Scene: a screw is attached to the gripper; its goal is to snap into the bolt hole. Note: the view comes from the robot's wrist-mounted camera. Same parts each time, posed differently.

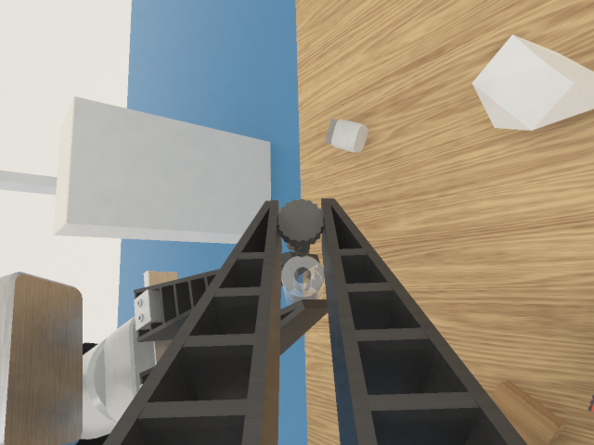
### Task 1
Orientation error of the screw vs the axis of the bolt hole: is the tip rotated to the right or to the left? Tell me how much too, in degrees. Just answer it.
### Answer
0°
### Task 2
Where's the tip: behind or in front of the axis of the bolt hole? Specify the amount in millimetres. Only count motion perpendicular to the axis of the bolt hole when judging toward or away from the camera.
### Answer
0.0 mm
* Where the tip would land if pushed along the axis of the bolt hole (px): (302, 275)
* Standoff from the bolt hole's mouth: 26.1 mm

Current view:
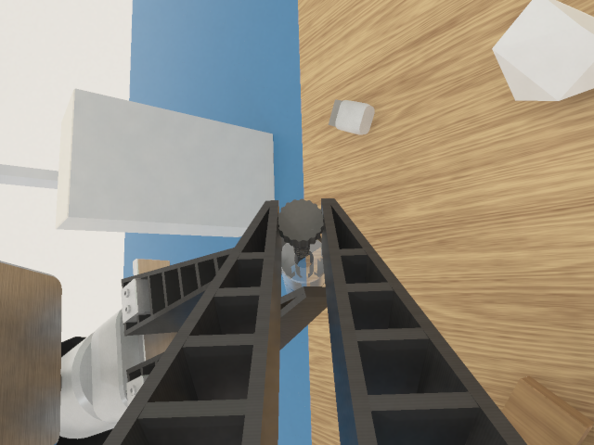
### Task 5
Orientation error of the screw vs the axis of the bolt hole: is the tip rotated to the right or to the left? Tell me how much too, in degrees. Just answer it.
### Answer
Left, 1°
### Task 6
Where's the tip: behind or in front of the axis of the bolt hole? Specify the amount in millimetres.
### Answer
Behind, 1.0 mm
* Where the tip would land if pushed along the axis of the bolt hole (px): (302, 255)
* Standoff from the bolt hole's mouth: 5.3 mm

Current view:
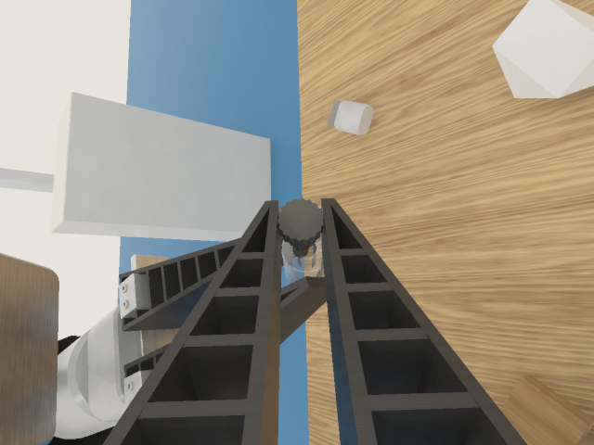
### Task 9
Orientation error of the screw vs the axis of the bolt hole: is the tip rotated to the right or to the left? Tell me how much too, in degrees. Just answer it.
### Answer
Left, 1°
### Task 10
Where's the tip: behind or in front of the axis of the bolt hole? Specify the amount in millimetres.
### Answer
In front, 1.9 mm
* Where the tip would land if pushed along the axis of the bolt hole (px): (300, 253)
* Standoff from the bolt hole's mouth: 3.1 mm

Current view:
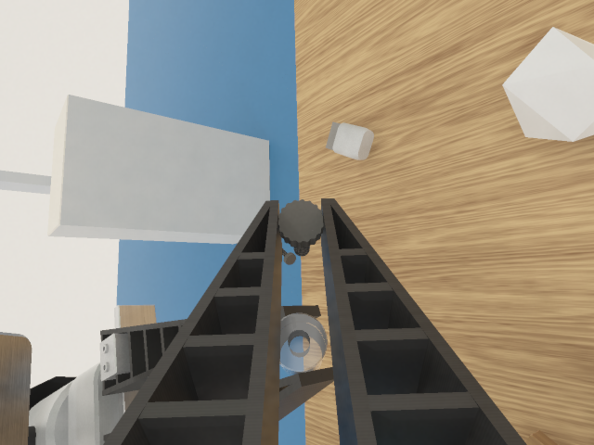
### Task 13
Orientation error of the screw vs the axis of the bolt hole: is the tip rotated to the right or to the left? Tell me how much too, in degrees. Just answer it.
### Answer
0°
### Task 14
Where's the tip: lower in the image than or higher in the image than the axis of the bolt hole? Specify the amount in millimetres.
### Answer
Higher, 27.1 mm
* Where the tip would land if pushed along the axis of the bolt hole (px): (301, 249)
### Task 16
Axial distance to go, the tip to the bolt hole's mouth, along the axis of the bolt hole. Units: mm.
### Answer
Can't tell exactly when looking along the axis: about 0 to 7 mm. A side view would help.

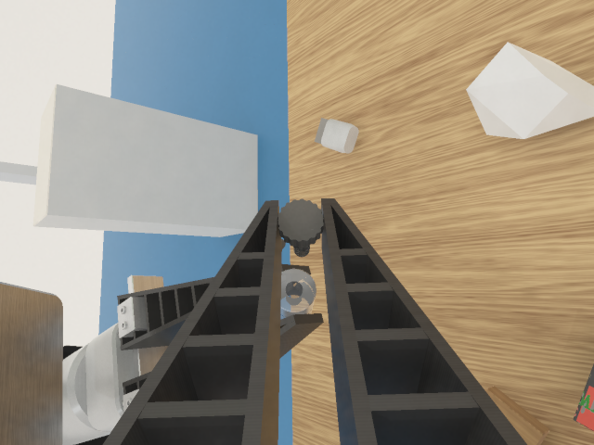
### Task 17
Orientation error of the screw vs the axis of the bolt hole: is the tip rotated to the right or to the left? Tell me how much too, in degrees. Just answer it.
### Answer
Right, 2°
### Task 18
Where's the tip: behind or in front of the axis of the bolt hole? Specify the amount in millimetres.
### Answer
Behind, 6.4 mm
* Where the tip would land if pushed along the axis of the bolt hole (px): (300, 272)
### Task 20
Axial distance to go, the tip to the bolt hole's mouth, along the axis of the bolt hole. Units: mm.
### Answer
Can't tell exactly when looking along the axis: about 17 to 32 mm. A side view would help.

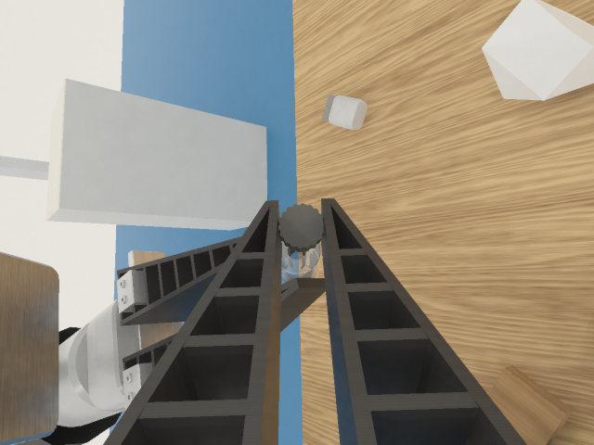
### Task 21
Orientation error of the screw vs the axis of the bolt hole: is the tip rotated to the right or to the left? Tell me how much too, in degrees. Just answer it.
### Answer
Left, 2°
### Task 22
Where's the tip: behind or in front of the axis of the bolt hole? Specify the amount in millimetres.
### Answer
In front, 1.1 mm
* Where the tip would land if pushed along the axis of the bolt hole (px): (299, 253)
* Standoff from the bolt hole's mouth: 8.7 mm

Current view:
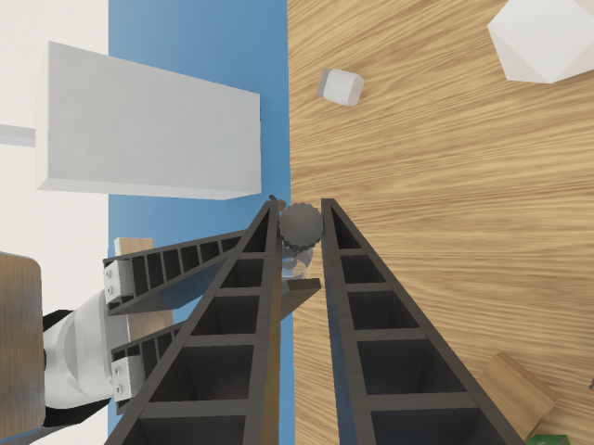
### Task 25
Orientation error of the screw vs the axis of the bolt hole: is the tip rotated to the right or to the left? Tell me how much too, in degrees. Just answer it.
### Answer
Left, 2°
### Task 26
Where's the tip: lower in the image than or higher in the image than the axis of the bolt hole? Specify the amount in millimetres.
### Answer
Higher, 1.2 mm
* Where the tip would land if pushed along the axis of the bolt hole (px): (297, 248)
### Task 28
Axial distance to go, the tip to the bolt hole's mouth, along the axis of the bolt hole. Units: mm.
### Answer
Can't tell exactly when looking along the axis: about 0 to 10 mm. A side view would help.

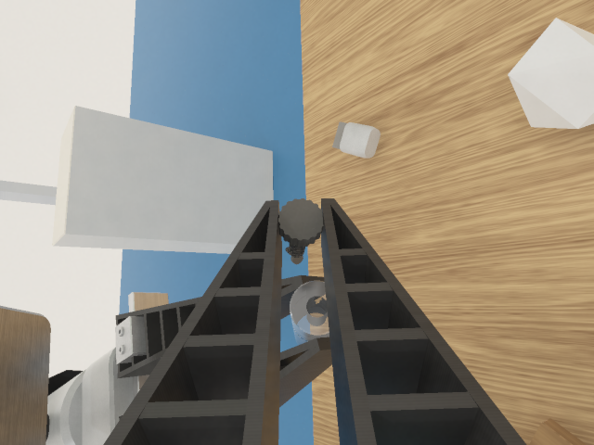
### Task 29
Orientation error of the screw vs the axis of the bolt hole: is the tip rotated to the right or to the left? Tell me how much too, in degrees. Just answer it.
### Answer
Left, 5°
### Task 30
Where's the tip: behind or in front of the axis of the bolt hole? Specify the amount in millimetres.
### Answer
Behind, 17.2 mm
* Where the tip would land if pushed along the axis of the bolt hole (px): (296, 251)
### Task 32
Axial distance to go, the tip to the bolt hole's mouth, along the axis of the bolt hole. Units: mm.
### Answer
Can't tell exactly when looking along the axis: about 0 to 7 mm. A side view would help.
